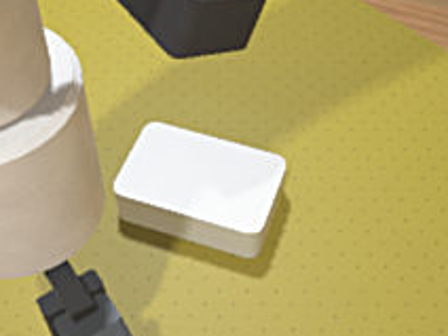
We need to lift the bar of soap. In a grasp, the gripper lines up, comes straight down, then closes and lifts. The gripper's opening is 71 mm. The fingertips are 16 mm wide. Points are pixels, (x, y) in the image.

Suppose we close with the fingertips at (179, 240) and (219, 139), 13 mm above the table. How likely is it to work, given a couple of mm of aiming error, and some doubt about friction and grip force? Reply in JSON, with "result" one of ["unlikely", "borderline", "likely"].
{"result": "likely"}
